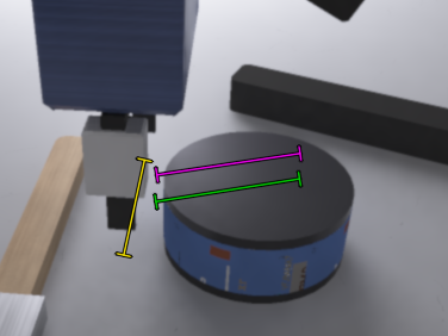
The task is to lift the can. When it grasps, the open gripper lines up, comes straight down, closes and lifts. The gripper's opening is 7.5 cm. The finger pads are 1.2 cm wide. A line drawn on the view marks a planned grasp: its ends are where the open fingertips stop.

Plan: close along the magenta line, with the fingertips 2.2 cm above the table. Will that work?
No.
